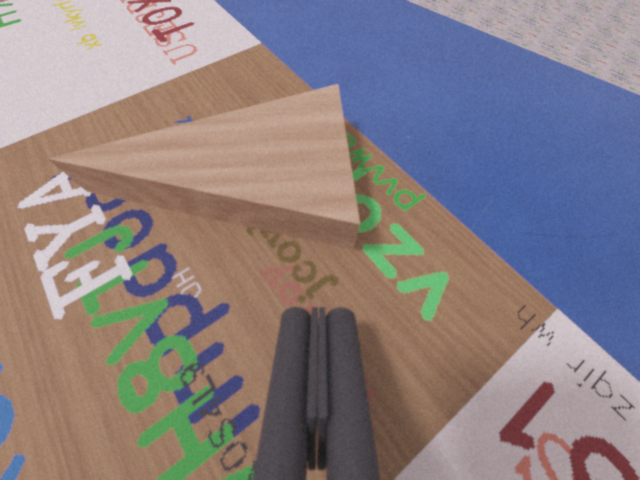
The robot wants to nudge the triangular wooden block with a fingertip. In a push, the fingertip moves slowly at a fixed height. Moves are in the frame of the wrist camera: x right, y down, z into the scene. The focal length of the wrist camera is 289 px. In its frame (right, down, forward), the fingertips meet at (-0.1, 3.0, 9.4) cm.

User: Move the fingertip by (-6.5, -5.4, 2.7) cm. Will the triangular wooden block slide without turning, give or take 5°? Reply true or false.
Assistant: false

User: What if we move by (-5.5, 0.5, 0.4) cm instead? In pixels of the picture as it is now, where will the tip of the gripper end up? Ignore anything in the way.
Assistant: (154, 343)
